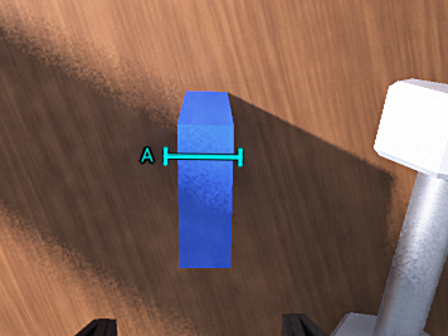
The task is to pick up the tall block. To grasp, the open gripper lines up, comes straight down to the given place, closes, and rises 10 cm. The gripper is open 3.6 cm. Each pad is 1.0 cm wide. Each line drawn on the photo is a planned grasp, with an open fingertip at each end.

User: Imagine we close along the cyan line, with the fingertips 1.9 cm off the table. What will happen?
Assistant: It's held firmly, and lifts cleanly.
